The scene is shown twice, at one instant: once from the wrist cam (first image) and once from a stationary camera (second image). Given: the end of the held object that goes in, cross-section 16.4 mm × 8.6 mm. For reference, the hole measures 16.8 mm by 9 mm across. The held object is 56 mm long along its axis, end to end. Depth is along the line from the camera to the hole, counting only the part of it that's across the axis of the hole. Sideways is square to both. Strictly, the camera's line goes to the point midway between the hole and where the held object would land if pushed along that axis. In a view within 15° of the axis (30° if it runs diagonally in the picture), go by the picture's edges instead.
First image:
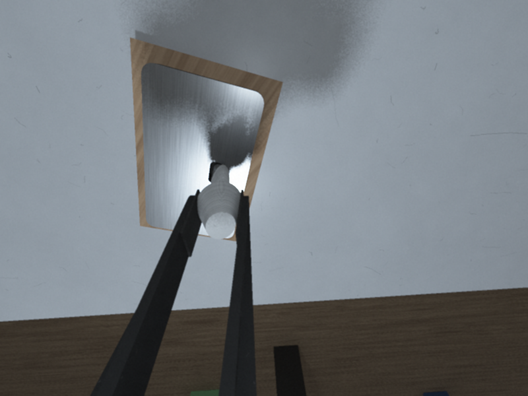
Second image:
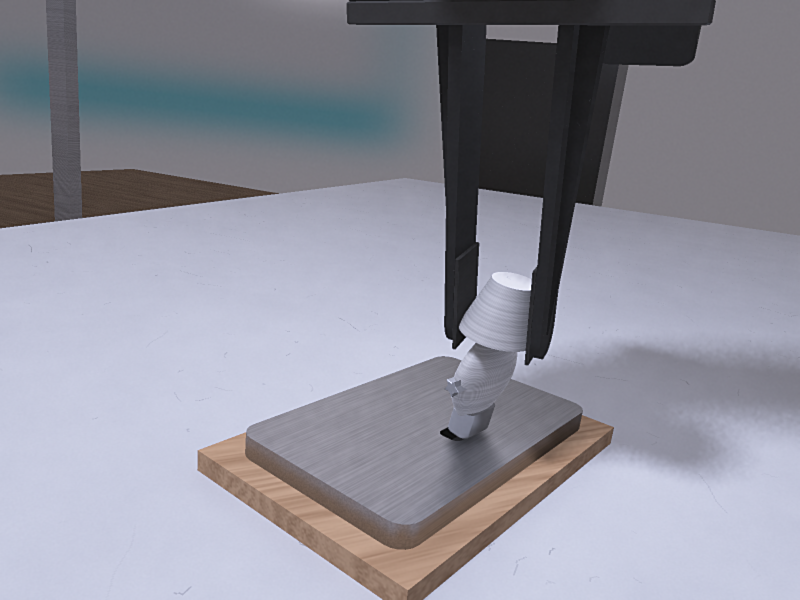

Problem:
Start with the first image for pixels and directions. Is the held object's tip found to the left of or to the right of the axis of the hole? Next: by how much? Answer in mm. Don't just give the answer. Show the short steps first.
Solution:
Tip at [218, 174], hole at [215, 173]
Gap along the axis ≈ 2.1 mm
Pushed straight in, it lands at [218, 173]
Its miss has a component of 3.7 px to the right
Scale that way ≈ 1.44 px/mm
Offset = 3.7 / 1.44 = 2.6 mm
Final answer: Right, 2.6 mm
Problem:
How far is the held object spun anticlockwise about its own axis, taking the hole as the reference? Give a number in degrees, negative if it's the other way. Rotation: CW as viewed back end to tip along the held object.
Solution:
-2
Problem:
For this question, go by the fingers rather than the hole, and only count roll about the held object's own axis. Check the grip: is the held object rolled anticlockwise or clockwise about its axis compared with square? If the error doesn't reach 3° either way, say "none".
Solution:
Clockwise
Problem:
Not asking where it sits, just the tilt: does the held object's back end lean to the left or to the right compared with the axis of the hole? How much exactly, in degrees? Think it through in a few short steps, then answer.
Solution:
Tip at [218, 174]
50 mm back along its center line: [220, 218]
If it were straight, that would be at [203, 216]
The difference has a component of 16.2 px to the right
At about 2.02 px/mm, that's 16.2 / 2.02 = 8.0 mm
Its back end leans asin(8.0 / 50) = 9° that way, so its tip points to the left
Final answer: Right, 9°
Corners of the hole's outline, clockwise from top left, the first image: [210, 160], [223, 163], [219, 184], [207, 182]
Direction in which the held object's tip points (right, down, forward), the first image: [-0.19, -0.53, 0.83]
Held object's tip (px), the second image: [467, 427]
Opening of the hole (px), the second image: [460, 430]
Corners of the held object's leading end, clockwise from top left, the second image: [445, 427], [471, 415], [489, 427], [463, 440]
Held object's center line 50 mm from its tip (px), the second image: [509, 298]
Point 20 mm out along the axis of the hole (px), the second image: [468, 377]
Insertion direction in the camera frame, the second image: [-0.11, 0.96, 0.27]
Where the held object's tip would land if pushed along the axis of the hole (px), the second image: [467, 433]
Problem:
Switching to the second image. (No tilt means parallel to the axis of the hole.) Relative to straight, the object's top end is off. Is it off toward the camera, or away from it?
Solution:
toward
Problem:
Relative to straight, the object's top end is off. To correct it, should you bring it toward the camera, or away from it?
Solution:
away
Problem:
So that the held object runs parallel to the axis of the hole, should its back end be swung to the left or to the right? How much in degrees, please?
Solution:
Left, 8°
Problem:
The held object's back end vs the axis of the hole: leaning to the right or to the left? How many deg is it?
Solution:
Right, 8°
